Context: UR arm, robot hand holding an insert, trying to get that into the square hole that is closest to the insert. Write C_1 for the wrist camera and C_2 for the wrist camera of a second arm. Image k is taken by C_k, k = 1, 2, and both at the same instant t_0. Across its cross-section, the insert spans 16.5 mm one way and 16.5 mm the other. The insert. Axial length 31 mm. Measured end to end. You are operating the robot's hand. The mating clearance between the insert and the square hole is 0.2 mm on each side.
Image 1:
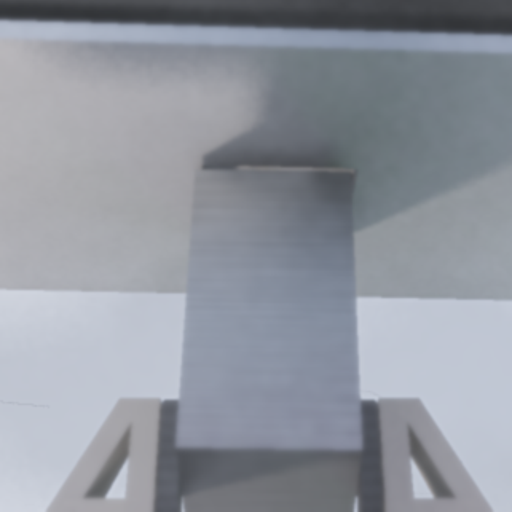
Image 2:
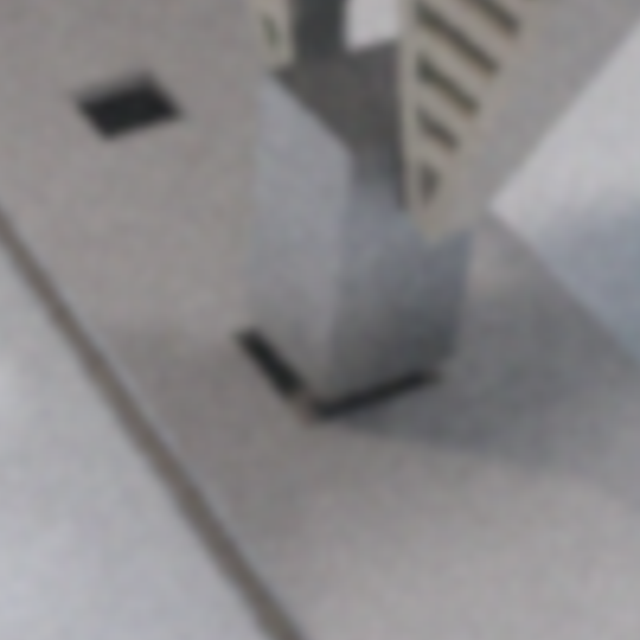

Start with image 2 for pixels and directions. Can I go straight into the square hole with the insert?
No. Swing the insert's tail end 3 deg left and 3 deg toward the camera, pivoting on its tip. Turn it 3 deg clockwise, as seen from its tail end. Shift the insert 1.2 mm left and 1.3 mm toward the camera. Then slide it straight in.
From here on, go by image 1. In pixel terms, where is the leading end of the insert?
x=272, y=215
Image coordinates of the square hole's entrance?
x=276, y=208
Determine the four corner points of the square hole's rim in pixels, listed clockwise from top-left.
x=201, y=165, x=358, y=169, x=343, y=246, x=201, y=243
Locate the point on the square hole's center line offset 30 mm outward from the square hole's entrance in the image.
x=277, y=473
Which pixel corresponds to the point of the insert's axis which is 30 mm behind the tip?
x=269, y=480
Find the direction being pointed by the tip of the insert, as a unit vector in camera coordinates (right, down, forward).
[0.01, -0.74, 0.68]
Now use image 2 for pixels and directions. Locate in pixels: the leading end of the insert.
x=348, y=336
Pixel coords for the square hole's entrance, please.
x=336, y=357
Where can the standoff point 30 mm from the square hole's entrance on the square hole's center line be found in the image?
x=346, y=128
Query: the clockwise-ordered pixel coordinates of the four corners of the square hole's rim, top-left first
x=230, y=334, x=365, y=289, x=444, y=380, x=304, y=430
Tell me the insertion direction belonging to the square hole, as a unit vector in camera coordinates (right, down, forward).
[0.03, 0.72, 0.69]
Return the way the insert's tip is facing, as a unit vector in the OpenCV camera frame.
[-0.03, 0.75, 0.66]
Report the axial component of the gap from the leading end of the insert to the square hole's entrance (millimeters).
2.0 mm
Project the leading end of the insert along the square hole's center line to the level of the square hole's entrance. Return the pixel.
x=348, y=350
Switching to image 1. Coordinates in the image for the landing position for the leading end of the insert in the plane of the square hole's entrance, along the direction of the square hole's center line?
x=272, y=200
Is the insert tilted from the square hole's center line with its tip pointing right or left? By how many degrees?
Right, 1 deg
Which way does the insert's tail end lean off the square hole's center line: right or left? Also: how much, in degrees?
Left, 1 deg
